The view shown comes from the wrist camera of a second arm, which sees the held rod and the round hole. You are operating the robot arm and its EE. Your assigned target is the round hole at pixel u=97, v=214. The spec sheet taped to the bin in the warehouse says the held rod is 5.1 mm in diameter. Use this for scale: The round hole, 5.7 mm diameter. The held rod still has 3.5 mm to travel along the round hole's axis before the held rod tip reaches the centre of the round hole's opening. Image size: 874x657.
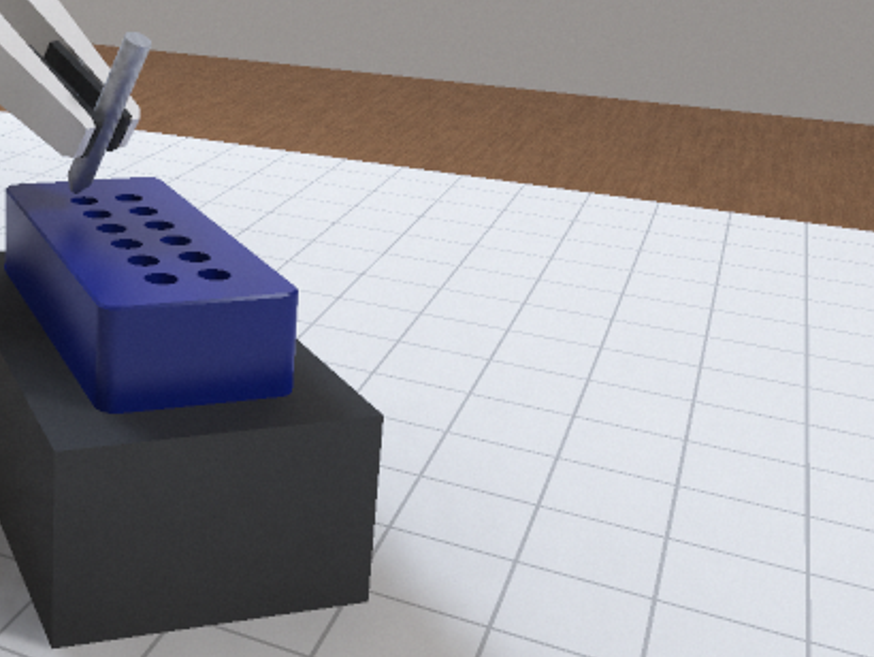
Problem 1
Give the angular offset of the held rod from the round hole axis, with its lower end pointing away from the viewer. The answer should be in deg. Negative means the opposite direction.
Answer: 19
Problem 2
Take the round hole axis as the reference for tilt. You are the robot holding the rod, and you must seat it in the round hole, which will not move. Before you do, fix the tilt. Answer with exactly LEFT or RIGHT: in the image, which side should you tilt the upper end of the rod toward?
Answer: LEFT
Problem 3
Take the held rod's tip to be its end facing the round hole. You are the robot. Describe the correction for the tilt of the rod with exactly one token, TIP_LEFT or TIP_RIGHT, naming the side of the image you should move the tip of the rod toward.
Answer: TIP_RIGHT
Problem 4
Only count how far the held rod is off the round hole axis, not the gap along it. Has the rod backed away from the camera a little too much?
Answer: Yes
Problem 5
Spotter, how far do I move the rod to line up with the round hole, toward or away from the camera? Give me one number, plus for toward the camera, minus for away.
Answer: +3.6 mm
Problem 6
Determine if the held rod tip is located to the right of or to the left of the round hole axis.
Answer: left
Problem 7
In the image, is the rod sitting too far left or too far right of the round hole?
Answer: Left
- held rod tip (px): (74, 190)
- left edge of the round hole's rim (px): (82, 213)
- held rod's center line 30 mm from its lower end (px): (129, 61)
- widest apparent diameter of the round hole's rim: 30 px
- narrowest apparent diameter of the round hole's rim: 9 px
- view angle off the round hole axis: 73°
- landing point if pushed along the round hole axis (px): (74, 208)
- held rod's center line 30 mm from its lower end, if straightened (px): (77, 36)
